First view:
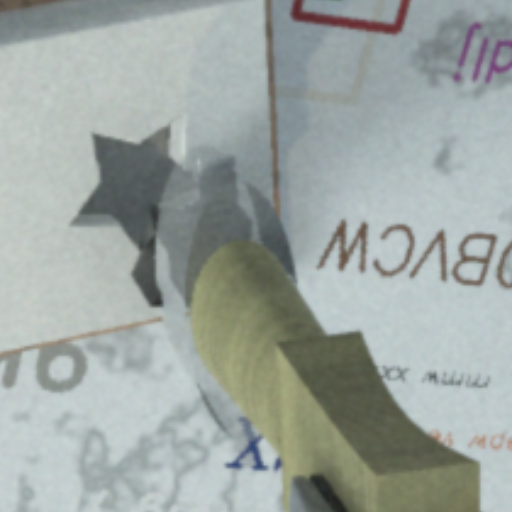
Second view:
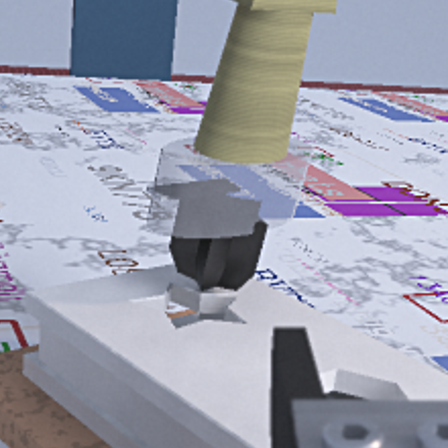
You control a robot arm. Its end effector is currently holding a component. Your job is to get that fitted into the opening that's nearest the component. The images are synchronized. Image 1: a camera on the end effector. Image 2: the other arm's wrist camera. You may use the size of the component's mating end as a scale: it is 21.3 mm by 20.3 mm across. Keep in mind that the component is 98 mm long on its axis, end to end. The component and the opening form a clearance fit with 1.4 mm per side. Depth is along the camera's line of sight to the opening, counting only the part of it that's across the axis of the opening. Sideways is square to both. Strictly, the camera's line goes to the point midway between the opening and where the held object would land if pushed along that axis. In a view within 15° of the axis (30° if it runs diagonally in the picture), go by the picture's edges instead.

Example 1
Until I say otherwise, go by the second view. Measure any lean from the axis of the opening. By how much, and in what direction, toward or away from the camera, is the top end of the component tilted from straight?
7° toward the camera
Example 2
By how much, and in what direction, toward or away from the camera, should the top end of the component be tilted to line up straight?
7° away from the camera
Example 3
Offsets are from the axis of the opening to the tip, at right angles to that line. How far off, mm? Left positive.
-3.3 mm
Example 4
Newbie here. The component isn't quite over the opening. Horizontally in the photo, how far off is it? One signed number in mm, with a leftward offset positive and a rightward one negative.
-3.3 mm
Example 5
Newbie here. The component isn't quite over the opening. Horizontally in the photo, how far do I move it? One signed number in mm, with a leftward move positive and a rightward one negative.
+3.3 mm
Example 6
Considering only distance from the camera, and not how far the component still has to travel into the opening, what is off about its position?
It is too far from the camera
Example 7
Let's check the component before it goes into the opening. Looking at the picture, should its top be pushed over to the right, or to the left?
Left
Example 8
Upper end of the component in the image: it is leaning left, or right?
right
